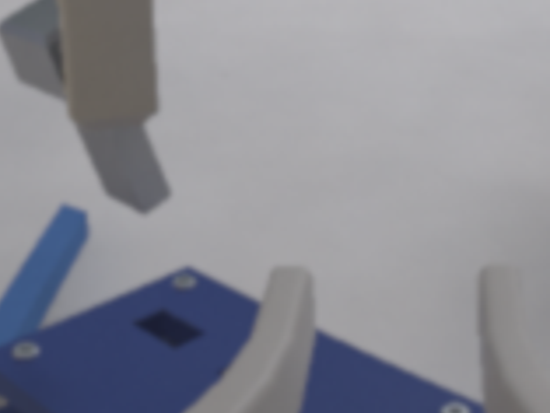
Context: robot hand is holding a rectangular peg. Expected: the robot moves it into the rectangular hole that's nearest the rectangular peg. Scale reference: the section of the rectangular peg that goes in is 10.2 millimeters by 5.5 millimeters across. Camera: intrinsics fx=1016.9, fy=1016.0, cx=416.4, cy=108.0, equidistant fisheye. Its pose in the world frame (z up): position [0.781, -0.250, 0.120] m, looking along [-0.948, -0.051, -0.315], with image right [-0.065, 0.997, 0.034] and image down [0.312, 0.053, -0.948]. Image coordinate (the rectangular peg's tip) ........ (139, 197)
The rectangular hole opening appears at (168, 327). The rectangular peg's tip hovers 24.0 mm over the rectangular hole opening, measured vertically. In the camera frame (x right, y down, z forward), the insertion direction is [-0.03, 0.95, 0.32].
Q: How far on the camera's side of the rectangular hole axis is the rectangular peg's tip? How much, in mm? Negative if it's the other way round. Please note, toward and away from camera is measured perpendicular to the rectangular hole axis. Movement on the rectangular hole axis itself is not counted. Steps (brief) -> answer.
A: Leading end at (139, 197), rectangular hole at (168, 327)
Gap along the axis ≈ 24.0 mm
Pushed straight in, it lands at (151, 335)
Its miss has a component of 6.2 px toward the camera
Scale that way ≈ 3.16 px/mm
Offset = 6.2 / 3.16 = 2.0 mm
Answer: 2.0
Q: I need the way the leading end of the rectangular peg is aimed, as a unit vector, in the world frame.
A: [-0.27, 0.20, -0.94]
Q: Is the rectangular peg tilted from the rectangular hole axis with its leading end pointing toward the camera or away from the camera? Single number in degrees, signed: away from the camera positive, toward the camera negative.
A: 12
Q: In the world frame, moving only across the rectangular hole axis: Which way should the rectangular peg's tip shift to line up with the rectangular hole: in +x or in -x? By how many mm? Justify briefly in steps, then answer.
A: Move right ≈ 2.8 mm, along [-0.33, 0.94, 0.00]
Move away from the camera ≈ 2.0 mm, along [-0.94, -0.33, 0.00]
x: 2.8 × -0.33 + 2.0 × -0.94 = -2.8 mm
Answer: -x, 2.8 mm
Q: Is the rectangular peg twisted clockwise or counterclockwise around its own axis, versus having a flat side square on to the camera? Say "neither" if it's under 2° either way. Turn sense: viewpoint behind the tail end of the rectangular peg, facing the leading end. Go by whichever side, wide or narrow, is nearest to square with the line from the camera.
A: Counterclockwise
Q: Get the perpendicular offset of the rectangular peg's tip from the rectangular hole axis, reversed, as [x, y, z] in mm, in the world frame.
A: [-2.8, 2.0, 0.0]
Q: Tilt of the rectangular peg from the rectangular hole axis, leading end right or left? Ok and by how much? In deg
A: Right, 16°
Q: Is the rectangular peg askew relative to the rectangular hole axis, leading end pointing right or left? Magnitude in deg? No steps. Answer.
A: Right, 16°
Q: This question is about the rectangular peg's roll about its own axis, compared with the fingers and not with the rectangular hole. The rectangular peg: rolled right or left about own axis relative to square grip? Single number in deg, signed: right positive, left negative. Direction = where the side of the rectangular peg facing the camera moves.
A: 25
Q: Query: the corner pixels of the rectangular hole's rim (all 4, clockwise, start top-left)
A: (131, 322), (161, 308), (205, 332), (175, 347)
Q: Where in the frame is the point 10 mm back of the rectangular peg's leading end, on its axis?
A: (116, 144)
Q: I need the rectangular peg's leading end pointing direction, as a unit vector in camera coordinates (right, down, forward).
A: [0.19, 0.82, 0.55]
